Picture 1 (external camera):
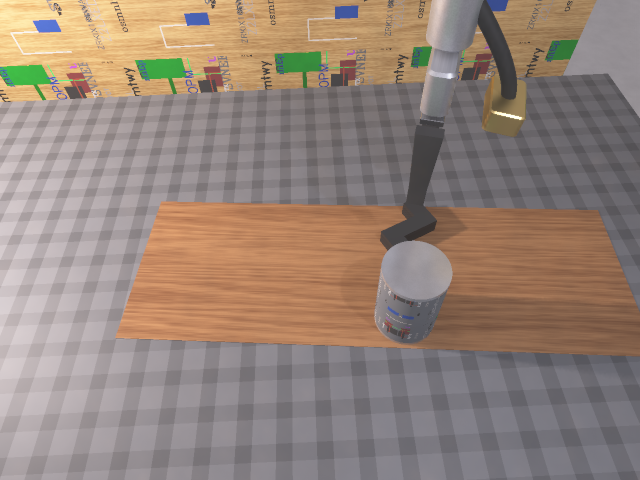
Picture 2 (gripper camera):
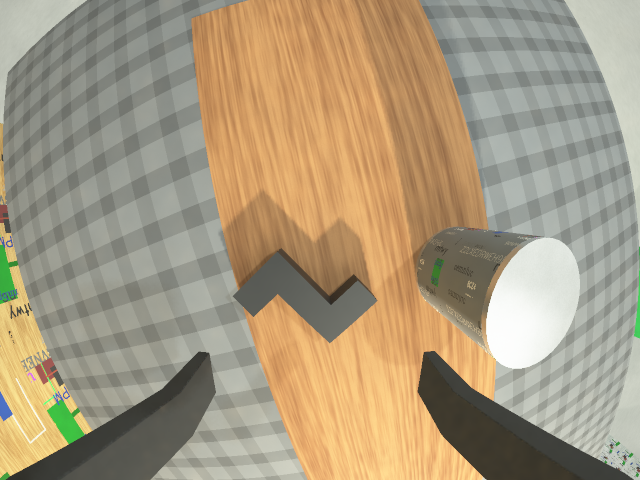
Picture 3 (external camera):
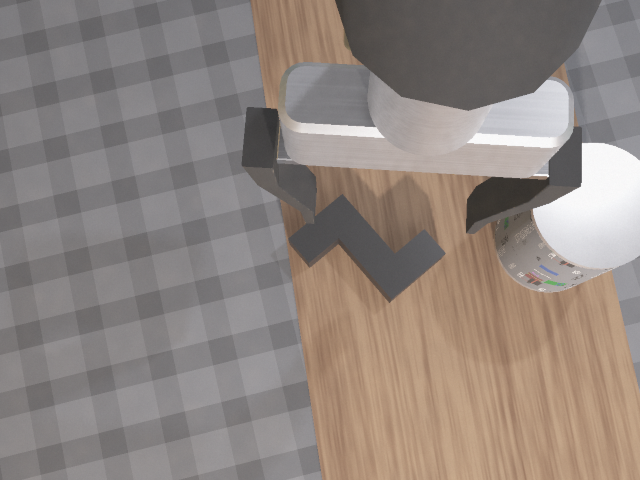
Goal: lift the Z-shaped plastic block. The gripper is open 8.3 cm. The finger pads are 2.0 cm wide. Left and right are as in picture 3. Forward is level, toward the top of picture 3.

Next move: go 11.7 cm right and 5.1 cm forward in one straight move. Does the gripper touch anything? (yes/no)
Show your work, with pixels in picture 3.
Path of the gripper's tip: (390, 211) to (598, 122)
Height above the table: 12.8 cm to 12.8 cm
Nothing is in the way.
Answer: no
